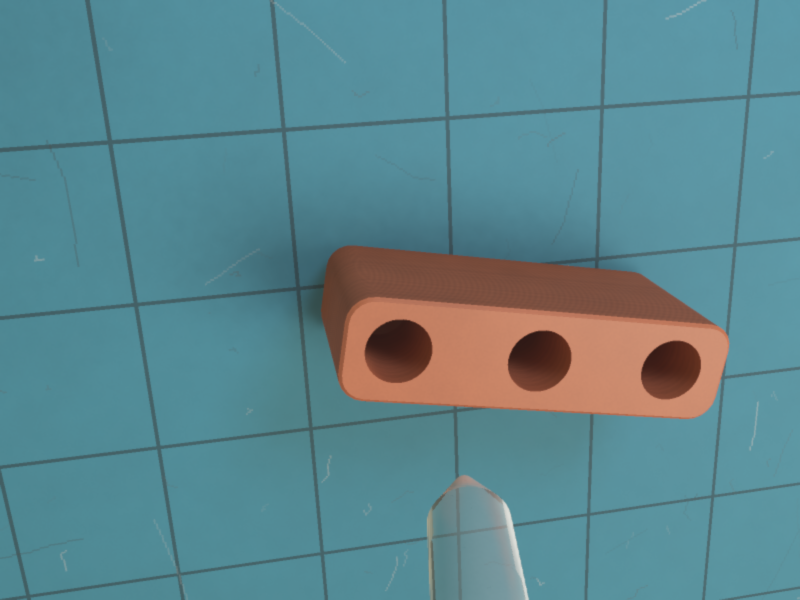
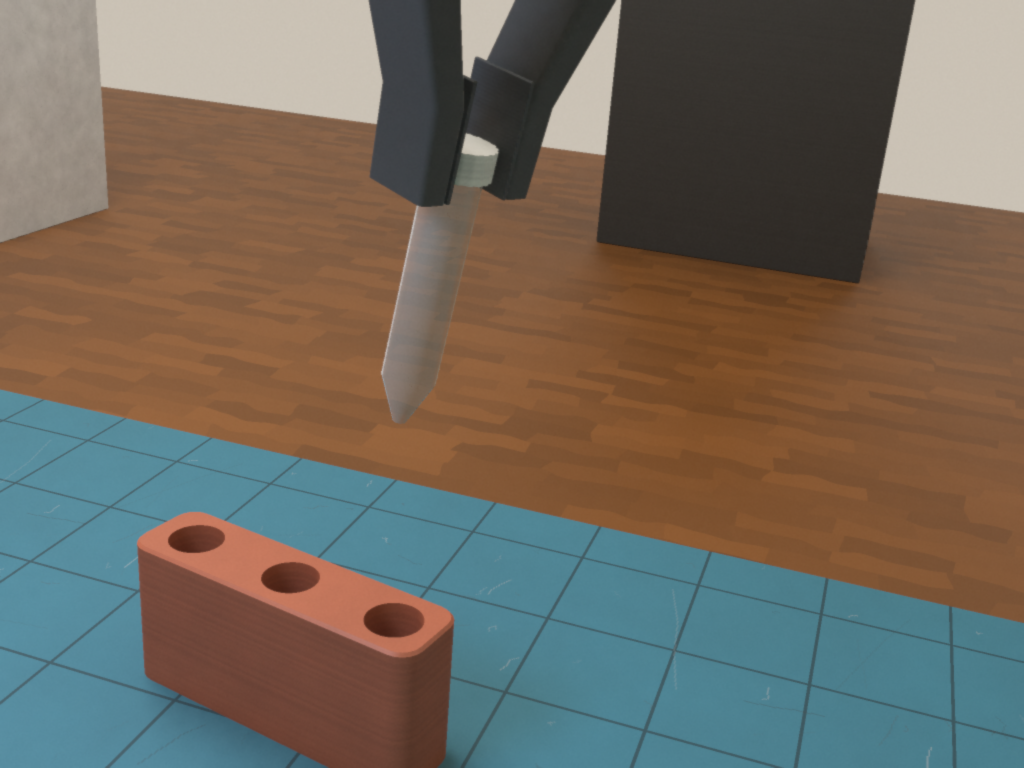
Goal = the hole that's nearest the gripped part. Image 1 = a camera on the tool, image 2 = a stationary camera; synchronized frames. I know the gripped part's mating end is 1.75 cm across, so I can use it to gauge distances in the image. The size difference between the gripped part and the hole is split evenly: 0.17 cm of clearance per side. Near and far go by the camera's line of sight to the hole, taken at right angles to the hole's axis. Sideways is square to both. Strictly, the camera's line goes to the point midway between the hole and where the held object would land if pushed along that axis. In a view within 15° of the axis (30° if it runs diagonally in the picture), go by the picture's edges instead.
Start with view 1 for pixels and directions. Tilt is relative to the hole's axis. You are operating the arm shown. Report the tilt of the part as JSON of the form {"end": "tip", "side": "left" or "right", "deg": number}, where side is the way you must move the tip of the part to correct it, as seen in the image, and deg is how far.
{"end": "tip", "side": "left", "deg": 9.3}

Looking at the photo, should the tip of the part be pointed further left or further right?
It should be pointed further left.

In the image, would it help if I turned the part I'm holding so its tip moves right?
No

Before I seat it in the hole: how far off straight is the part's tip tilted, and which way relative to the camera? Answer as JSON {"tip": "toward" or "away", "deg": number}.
{"tip": "away", "deg": 4.7}

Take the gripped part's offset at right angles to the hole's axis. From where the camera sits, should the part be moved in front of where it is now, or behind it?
in front

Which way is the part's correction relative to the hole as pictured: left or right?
Left
